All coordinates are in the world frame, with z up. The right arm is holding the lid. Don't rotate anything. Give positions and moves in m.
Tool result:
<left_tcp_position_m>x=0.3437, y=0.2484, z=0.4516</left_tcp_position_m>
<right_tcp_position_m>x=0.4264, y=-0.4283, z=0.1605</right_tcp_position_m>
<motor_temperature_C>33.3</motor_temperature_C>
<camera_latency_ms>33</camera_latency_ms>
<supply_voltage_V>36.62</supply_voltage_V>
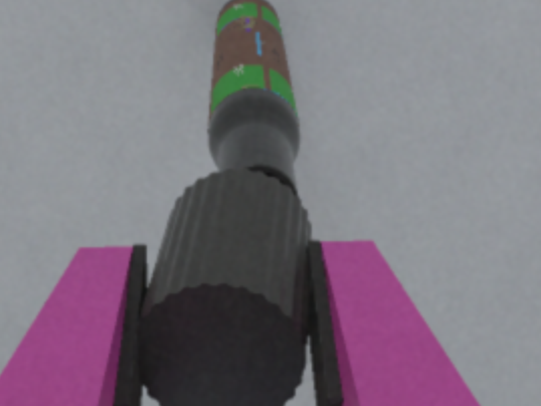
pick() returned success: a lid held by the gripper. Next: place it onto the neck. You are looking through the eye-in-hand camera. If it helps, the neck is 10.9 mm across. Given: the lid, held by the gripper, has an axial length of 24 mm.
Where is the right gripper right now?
x=0.4264, y=-0.4283, z=0.1605
